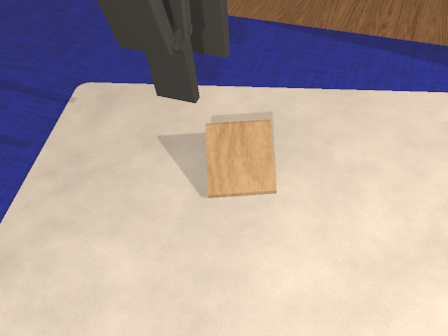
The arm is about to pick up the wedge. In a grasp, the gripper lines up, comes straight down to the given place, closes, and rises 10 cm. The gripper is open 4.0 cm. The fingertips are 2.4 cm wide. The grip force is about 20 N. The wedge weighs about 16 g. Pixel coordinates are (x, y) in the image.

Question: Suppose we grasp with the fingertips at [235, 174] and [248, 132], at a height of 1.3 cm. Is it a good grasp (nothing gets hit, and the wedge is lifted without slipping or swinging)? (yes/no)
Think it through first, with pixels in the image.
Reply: Way in: a finger hits the wedge at [250, 122].
Answer: no
